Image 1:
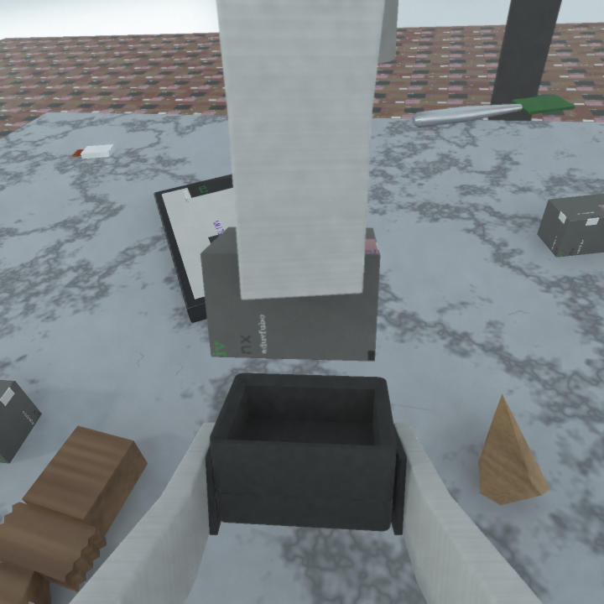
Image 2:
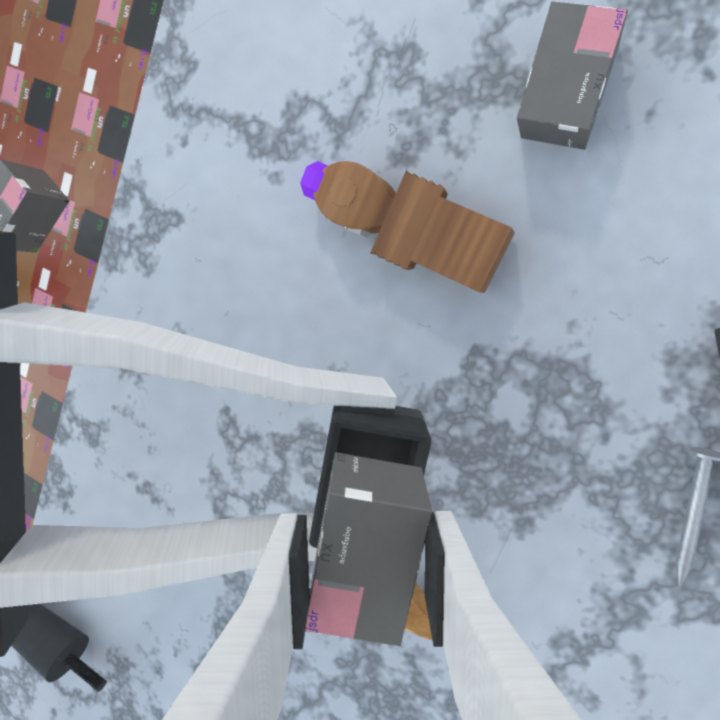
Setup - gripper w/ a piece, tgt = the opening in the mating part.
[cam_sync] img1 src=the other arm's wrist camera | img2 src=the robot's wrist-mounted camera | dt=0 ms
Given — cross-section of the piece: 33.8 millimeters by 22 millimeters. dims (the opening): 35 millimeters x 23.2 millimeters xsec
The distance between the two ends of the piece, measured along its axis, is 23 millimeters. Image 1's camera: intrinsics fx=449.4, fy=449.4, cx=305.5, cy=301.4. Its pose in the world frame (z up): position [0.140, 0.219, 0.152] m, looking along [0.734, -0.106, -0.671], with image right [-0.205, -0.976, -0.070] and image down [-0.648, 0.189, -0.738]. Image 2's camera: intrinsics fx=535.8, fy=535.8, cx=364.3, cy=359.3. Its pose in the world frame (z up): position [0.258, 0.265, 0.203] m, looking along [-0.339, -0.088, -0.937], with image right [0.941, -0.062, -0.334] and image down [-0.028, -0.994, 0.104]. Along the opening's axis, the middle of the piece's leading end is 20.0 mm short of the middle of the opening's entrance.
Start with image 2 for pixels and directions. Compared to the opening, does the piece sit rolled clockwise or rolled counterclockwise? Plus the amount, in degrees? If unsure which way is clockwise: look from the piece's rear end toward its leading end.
0°

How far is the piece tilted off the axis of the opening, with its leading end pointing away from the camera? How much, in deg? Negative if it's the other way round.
0

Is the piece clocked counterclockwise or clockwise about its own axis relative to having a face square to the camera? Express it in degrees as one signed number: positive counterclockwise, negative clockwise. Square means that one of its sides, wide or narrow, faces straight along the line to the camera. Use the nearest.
-11

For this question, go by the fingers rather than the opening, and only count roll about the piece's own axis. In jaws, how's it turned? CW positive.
+12°

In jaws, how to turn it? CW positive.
-12°

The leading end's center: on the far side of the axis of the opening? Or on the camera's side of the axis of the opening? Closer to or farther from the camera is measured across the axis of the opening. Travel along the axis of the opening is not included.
camera's side
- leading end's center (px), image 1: (296, 335)
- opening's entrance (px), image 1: (306, 406)
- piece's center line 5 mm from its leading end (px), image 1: (296, 315)
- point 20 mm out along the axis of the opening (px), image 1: (305, 333)
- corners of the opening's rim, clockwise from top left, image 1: (245, 379), (374, 383), (381, 440), (225, 433)
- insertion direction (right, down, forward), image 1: [0.01, 0.93, 0.37]
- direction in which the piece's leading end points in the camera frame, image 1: [0.01, 0.93, 0.38]
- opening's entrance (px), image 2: (369, 492)
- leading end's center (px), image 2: (365, 520)
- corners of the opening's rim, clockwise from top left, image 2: (340, 429), (419, 443), (395, 551), (320, 538)
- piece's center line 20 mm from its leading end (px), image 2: (366, 565)
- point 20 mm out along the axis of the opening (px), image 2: (370, 527)
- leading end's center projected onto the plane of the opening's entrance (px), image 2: (365, 485)
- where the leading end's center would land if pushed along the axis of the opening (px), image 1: (298, 409)

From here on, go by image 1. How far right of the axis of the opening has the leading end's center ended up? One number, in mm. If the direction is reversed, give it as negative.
-1.9

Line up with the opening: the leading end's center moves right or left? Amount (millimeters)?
right, 1.9 mm
